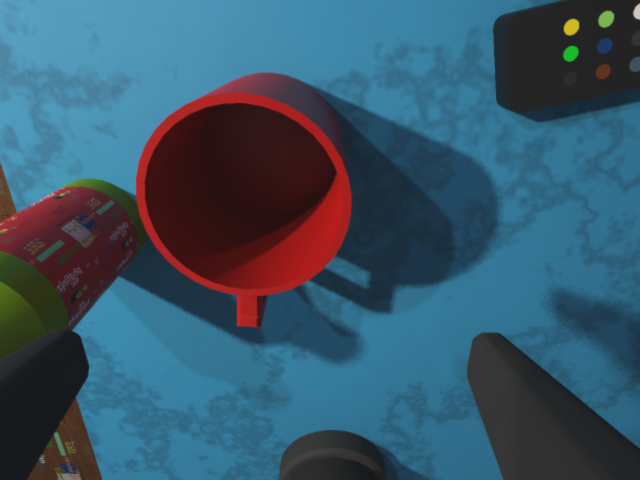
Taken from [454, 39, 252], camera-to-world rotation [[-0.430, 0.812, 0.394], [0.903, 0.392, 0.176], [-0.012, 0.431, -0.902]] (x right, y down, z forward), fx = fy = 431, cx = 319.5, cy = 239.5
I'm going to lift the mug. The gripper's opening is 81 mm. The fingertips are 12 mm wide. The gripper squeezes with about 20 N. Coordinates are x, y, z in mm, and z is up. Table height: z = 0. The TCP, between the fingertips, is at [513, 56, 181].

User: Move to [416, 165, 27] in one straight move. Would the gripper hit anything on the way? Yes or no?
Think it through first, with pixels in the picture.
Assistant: Path of the gripper's tip: [276, 353] to [591, 79]
Height above the table: 181 mm to 27 mm
Nothing is in the way.
Answer: No

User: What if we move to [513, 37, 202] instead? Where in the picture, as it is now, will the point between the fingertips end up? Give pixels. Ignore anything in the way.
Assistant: [147, 400]

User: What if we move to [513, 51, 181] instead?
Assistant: [254, 344]

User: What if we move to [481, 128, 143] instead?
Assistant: [560, 272]

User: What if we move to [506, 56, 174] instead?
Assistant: [291, 311]

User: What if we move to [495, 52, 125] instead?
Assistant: [303, 185]

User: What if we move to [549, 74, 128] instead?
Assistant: [298, 342]

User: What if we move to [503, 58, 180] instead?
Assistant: [303, 317]

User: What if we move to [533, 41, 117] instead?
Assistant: [232, 258]
